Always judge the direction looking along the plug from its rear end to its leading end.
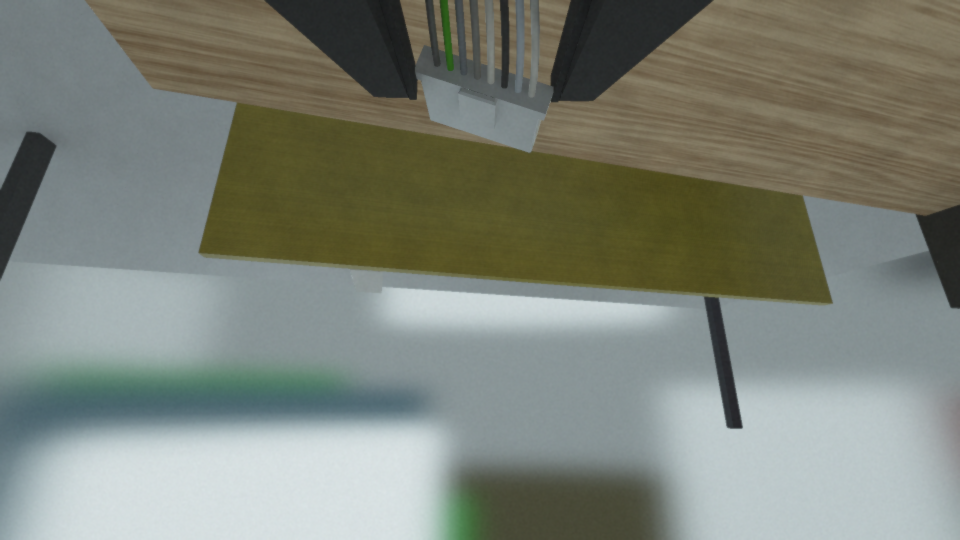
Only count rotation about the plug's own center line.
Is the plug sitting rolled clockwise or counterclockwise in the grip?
Clockwise

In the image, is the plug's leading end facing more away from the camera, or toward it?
Away

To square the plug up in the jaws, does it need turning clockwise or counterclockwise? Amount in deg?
Counterclockwise, 19 degrees
